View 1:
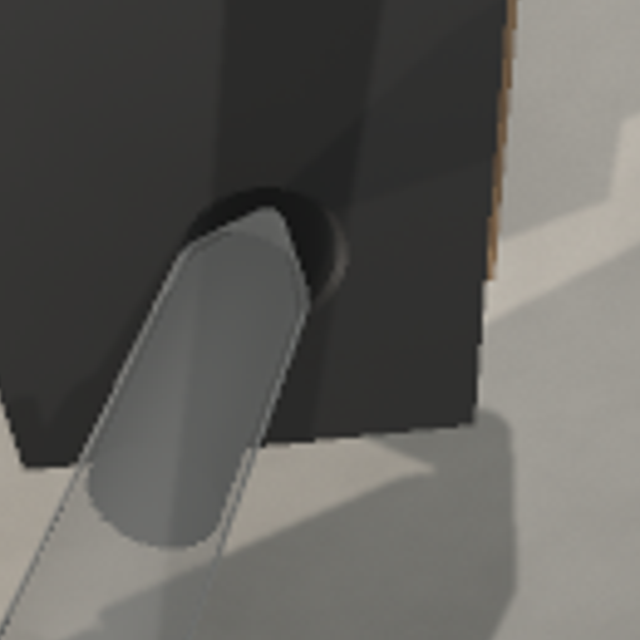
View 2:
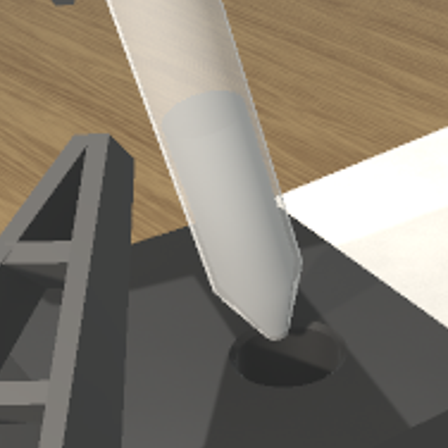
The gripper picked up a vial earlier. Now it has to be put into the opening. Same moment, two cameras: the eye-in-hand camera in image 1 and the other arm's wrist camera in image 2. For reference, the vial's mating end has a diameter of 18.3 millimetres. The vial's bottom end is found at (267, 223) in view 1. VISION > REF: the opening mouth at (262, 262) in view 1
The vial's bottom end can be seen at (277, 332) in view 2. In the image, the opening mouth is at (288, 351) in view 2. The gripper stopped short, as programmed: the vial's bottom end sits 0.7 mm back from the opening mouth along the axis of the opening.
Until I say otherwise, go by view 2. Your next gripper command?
Swing the vial's tail end 12.6° right and 7.4° farther from the camera, pivoting on its tip. Shift the vial 0.002 m right and 0.006 m closer to the camera. Then slide it straight in.
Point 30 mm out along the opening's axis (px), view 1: (266, 396)
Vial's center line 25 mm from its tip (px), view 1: (221, 335)
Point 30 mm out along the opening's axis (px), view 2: (284, 221)
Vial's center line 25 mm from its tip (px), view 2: (245, 239)
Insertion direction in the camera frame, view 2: [-0.04, 0.91, 0.41]
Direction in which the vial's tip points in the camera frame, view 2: [0.15, 0.83, 0.54]
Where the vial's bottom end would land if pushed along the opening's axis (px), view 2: (277, 335)
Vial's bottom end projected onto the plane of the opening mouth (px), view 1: (267, 221)
